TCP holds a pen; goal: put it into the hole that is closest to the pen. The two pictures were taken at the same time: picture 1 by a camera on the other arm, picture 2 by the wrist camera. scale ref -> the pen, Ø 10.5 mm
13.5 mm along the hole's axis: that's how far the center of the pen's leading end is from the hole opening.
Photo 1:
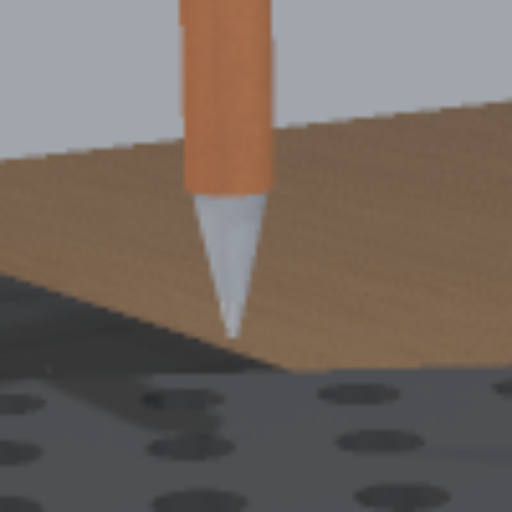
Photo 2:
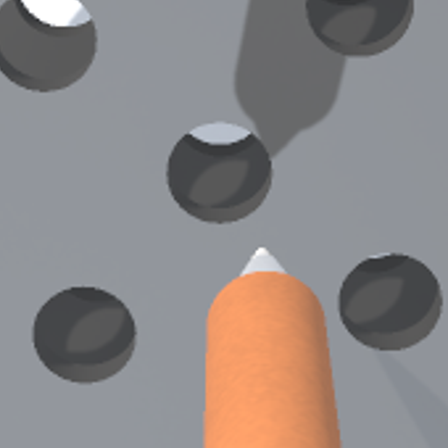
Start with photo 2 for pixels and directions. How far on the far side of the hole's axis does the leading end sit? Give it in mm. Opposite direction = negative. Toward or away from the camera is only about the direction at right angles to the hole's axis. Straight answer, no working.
+3.5
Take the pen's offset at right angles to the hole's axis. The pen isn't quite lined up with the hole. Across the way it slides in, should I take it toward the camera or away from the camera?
toward
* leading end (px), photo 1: [233, 336]
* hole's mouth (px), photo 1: [190, 447]
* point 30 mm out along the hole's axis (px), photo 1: [183, 198]
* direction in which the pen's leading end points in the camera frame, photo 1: [0.00, 0.93, 0.36]
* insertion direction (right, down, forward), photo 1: [0.00, 0.93, 0.36]
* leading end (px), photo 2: [262, 252]
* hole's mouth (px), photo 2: [219, 173]
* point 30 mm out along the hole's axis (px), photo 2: [218, 285]
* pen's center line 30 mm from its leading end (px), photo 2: [269, 388]
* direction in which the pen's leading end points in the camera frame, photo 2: [0.00, -0.22, 0.98]
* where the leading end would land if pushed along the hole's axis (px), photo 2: [259, 204]
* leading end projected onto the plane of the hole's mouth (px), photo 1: [235, 446]
